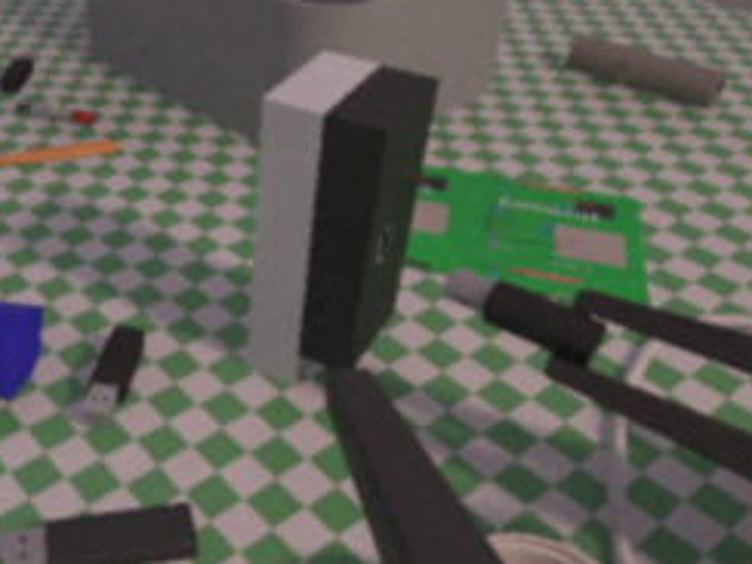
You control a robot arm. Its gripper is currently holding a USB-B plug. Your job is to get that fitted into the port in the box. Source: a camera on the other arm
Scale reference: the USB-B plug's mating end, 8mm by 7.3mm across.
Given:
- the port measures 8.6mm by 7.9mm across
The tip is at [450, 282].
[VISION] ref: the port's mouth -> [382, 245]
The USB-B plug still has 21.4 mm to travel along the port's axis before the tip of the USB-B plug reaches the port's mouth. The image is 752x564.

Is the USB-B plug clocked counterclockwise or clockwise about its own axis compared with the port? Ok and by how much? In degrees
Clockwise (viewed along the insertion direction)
Can't tell exactly from this view: probably between 7 degrees counterclockwise and 57 degrees counterclockwise. I'd look again from closer, or from another side.

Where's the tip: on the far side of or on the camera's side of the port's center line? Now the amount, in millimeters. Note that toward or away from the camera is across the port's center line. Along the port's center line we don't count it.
Can't tell exactly from this view: somewhere between 6 mm to the camera's side and 9 mm to the far side. I'd look again from closer, or from another side.

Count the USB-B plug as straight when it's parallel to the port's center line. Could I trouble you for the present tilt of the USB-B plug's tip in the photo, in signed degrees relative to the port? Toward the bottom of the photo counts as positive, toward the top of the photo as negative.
-4°

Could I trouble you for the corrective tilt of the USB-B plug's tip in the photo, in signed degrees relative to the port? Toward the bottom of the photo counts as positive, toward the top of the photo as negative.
+4°

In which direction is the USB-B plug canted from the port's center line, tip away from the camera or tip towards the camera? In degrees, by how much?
Away, 6 degrees
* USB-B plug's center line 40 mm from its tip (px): [596, 345]
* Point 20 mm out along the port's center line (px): [450, 268]
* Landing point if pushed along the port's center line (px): [378, 257]
